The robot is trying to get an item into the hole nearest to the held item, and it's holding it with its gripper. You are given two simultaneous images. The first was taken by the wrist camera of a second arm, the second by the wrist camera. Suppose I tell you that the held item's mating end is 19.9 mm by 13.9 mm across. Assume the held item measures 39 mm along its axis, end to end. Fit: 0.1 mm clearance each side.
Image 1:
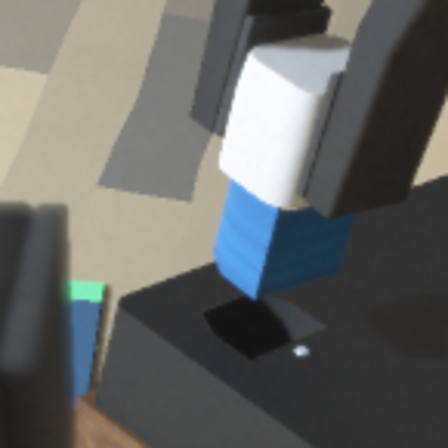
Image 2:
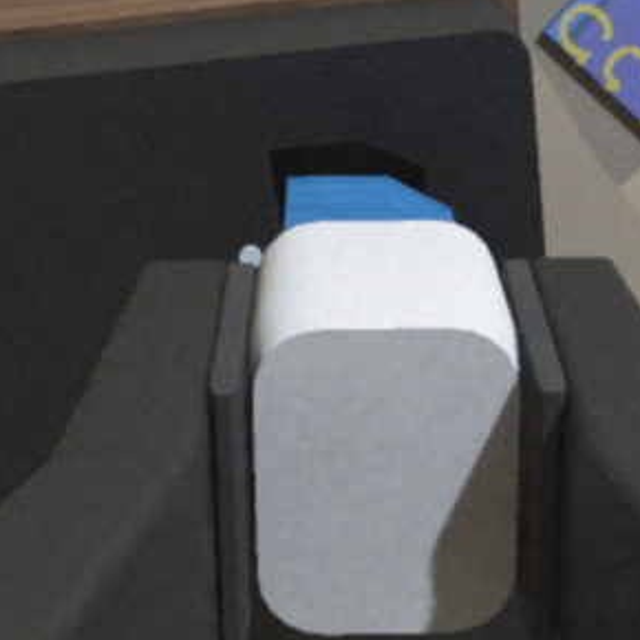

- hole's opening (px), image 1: (258, 322)
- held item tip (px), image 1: (269, 266)
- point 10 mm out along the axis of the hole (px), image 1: (272, 273)
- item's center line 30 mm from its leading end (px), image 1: (310, 110)
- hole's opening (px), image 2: (355, 245)
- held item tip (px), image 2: (370, 285)
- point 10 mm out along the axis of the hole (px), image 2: (357, 282)
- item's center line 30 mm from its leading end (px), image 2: (382, 429)
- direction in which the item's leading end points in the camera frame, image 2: [0.00, -0.30, 0.96]
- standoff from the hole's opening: 10.8 mm
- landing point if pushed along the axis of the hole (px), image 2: (367, 245)
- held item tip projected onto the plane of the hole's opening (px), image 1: (254, 319)
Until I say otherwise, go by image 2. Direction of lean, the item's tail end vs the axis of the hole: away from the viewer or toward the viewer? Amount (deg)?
toward, 0.6 deg
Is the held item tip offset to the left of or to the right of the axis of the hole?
right
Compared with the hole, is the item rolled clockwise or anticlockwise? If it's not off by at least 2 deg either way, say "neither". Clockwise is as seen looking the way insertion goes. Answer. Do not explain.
clockwise
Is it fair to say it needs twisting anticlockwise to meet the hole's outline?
Yes
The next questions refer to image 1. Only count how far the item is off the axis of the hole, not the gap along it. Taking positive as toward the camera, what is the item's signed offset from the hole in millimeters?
-0.7 mm
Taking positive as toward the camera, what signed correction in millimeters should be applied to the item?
+0.7 mm
